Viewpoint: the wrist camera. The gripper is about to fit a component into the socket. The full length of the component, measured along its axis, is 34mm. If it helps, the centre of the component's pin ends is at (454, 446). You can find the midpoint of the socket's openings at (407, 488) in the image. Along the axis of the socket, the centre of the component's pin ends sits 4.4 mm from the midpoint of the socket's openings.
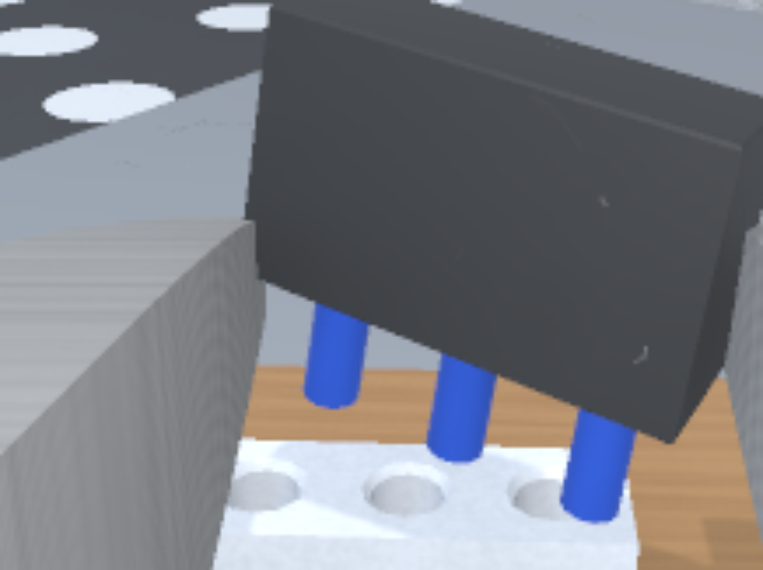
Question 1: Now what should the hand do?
Tilt the component's rear end 7.5° to the left, pivoting on its lower end. Twist it 25.5° anticlockwise, as seen from its rear end. Shift the component 3.8 mm to the left and 0.5 mm further from the camera. Then guide it straight in.

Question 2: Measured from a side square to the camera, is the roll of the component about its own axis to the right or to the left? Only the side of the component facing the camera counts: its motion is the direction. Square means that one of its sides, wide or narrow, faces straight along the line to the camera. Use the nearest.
left

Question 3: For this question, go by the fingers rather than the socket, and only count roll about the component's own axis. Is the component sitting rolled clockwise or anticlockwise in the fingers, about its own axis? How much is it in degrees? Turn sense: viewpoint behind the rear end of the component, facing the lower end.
clockwise, 25.6°
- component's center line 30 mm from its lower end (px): (516, 104)
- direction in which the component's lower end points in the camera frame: [-0.16, 0.94, 0.29]
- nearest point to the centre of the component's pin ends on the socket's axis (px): (408, 441)
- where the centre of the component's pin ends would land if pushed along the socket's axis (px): (453, 492)
